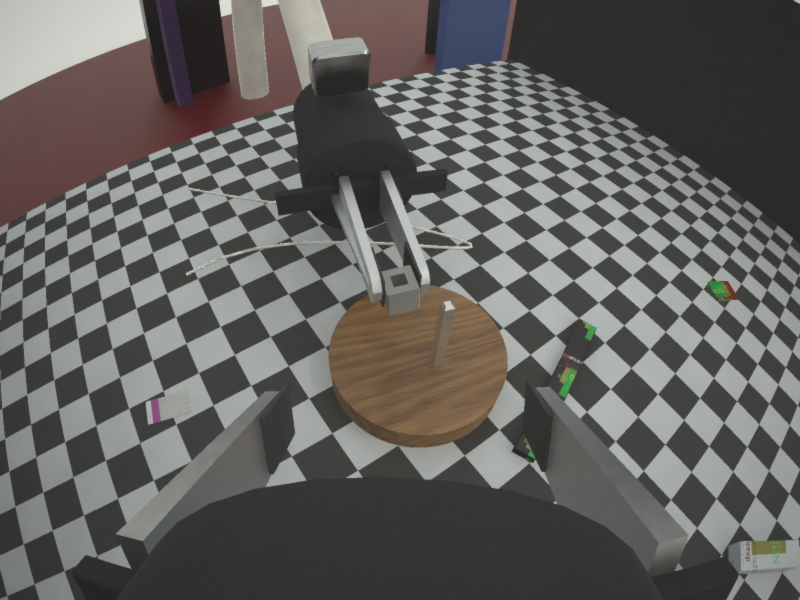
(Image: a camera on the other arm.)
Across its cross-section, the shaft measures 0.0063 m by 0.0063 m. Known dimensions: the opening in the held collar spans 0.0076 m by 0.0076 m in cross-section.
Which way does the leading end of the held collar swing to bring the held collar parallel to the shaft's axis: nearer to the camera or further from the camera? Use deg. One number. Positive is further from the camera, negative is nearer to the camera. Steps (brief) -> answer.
If it were straight, the held collar would be seen about 40° from end-on
It's seen about 38° from end-on
Its tail end leans 40 - 38 = 2° nearer to the camera, so its leading end points further from the camera
=> -2
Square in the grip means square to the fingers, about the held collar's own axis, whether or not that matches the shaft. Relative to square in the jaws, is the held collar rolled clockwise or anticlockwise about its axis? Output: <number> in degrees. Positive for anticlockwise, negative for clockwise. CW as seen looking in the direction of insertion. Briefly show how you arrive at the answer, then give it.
Across its leading end, its midline runs from (385, 304) to (415, 297)
Square in the fingers, that would run from (385, 304) to (415, 297)
So it's rolled about 0°
=> 0
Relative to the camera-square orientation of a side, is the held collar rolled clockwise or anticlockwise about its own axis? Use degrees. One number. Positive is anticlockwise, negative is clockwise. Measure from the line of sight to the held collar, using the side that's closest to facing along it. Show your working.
Across its leading end, its midline runs from (385, 304) to (415, 297)
Square to the camera, that would run from (384, 301) to (415, 299)
So it's rolled about 14° anticlockwise
=> 14
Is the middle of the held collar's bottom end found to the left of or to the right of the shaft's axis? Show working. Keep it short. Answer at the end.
Leading end at (400, 300), shaft at (448, 303)
Gap along the axis ≈ 0.9 mm
Pushed straight on, it lands at (400, 301)
Its miss has a component of 47.8 px to the left
Scale that way ≈ 1.89 px/mm
Offset = 47.8 / 1.89 = 25.3 mm
=> Left
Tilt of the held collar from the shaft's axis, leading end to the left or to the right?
Right
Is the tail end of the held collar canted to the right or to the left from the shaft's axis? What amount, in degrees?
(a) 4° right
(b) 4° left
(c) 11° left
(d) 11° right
b
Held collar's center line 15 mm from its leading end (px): (399, 282)
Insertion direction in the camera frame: [-0.05, 0.65, 0.75]
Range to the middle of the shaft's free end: 23.5 cm
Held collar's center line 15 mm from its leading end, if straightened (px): (401, 281)
